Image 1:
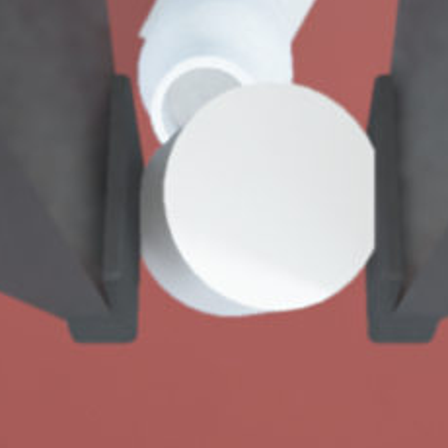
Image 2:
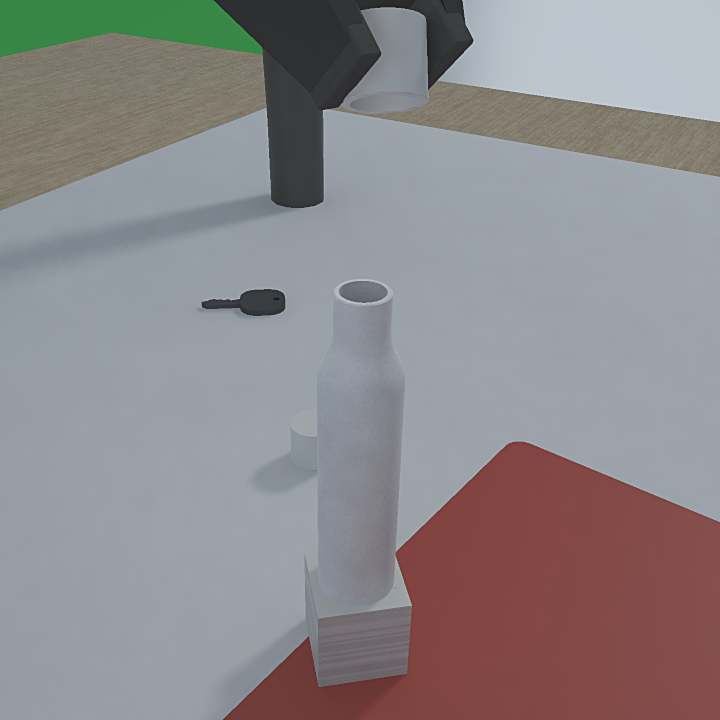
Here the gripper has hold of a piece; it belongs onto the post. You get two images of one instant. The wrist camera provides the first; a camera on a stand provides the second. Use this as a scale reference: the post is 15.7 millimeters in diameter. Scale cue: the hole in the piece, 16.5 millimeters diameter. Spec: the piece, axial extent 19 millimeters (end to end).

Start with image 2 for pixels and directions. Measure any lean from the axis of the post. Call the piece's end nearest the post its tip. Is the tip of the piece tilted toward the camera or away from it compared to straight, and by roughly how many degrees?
Toward the camera, 28°
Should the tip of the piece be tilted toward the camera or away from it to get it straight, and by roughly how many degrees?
Away from the camera, 28°
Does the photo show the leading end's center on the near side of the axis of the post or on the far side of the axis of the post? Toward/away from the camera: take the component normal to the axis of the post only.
far side
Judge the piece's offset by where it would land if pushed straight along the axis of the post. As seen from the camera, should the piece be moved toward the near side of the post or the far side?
near
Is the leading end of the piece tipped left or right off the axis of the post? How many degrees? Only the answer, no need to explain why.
right, 4°
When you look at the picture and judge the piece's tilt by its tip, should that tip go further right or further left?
The tip should go further left.
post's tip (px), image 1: [206, 112]
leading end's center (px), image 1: [229, 217]
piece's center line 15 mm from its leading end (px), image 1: [266, 200]
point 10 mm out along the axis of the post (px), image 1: [202, 129]
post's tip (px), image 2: [363, 291]
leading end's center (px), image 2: [384, 103]
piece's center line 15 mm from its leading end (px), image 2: [382, 38]
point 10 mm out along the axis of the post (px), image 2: [364, 256]
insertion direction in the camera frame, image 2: [-0.02, 0.85, 0.52]
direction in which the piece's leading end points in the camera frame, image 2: [0.03, 1.00, 0.06]
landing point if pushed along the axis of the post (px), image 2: [378, 287]
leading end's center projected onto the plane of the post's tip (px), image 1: [241, 116]
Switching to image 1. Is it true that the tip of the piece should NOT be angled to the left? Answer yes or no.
yes
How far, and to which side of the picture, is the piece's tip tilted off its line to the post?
15° to the left
